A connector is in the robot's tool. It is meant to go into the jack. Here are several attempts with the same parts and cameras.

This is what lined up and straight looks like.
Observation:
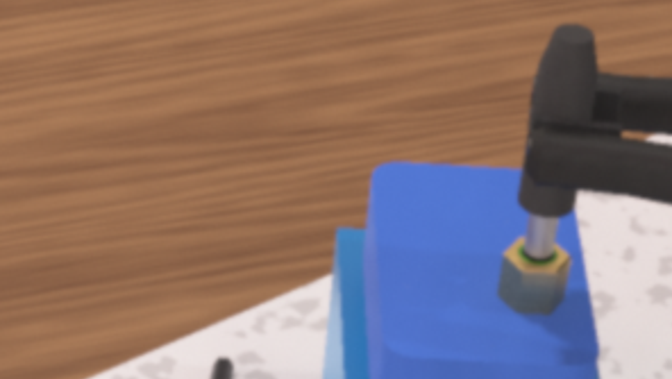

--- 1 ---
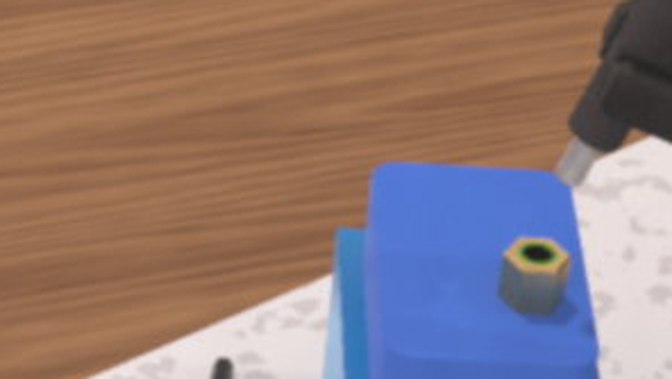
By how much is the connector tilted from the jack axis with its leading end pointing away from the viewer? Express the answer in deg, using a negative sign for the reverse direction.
1
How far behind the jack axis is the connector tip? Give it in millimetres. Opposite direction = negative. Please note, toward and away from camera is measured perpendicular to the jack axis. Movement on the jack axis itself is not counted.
0.7
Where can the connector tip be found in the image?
(566, 179)
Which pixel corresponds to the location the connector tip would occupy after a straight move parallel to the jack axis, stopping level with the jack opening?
(554, 254)

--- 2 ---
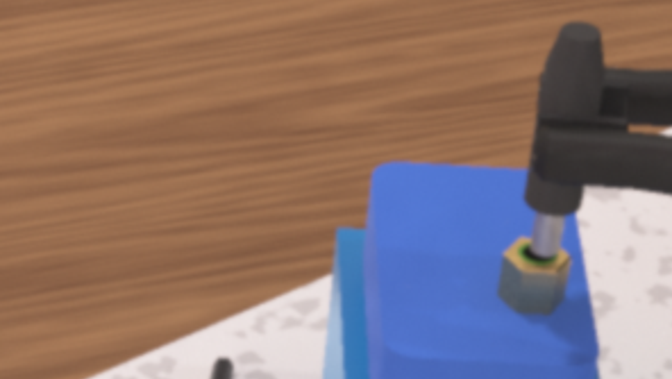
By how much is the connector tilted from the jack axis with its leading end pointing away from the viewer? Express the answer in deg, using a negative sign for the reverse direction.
0
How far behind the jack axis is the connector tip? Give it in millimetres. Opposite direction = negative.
-0.4
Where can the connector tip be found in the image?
(544, 251)
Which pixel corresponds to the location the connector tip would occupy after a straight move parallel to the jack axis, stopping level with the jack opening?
(543, 255)

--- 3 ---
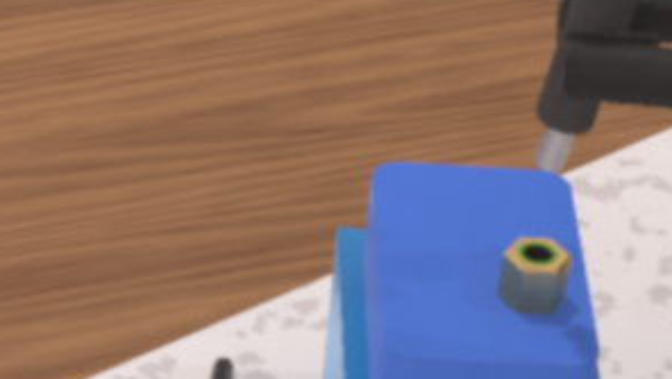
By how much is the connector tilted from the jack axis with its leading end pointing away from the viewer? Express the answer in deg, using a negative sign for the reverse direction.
4
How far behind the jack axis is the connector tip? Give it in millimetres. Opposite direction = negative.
-0.9
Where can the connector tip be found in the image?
(547, 165)
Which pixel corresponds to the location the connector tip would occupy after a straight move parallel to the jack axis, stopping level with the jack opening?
(532, 255)

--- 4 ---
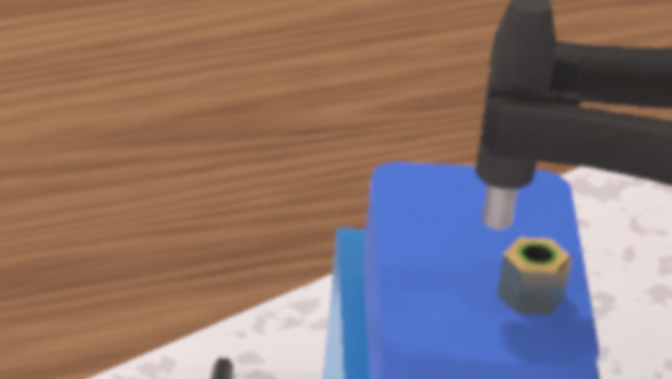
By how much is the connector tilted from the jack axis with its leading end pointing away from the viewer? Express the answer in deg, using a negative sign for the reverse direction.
2
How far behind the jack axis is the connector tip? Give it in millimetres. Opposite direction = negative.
-5.8
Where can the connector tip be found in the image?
(496, 223)
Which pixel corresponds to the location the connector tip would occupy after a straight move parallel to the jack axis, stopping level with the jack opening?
(490, 264)

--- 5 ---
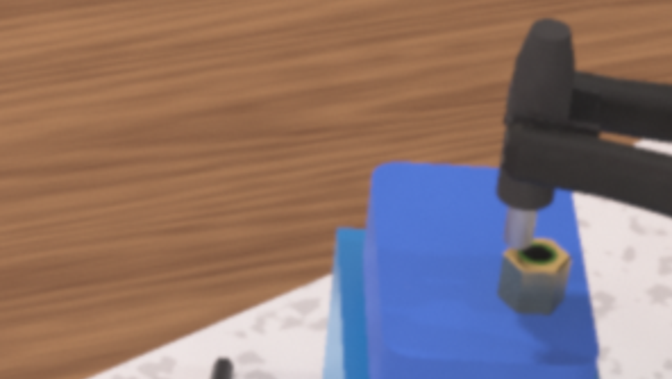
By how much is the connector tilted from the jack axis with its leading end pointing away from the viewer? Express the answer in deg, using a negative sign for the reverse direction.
3
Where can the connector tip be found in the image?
(517, 243)
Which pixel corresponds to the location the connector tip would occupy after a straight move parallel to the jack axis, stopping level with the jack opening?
(515, 251)
